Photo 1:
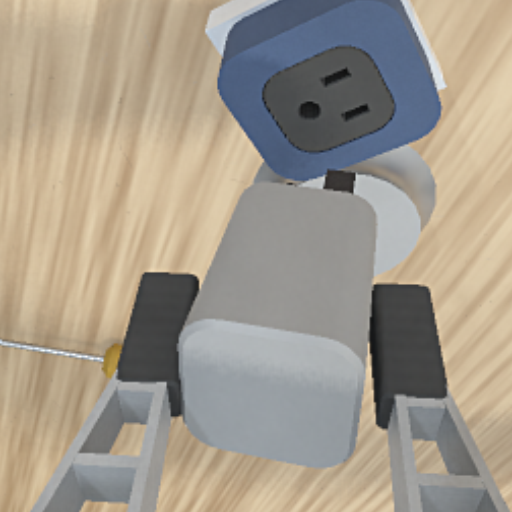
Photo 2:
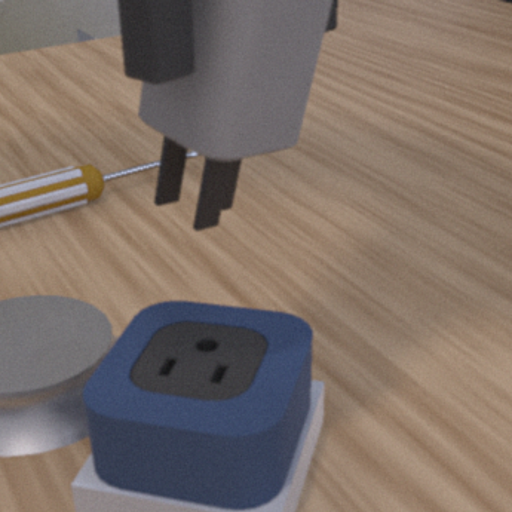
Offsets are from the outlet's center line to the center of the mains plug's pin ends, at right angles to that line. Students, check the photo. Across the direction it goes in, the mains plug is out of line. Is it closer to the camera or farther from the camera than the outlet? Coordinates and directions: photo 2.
Farther
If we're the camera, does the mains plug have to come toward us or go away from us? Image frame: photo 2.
toward us
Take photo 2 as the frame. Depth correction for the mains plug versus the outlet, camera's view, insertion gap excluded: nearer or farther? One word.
nearer
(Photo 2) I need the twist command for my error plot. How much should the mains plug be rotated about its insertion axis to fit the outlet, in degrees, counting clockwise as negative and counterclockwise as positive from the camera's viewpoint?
30°
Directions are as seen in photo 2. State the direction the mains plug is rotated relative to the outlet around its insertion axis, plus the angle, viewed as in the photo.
clockwise, 30°
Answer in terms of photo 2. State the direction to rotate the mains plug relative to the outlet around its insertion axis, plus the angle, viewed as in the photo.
counterclockwise, 30°
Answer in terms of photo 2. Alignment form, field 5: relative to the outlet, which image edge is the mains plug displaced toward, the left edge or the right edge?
Right edge
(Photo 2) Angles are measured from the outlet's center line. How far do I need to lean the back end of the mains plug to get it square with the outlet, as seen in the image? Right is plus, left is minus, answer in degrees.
-12°
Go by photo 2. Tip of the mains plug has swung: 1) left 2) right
1
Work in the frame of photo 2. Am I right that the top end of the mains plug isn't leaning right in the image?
No
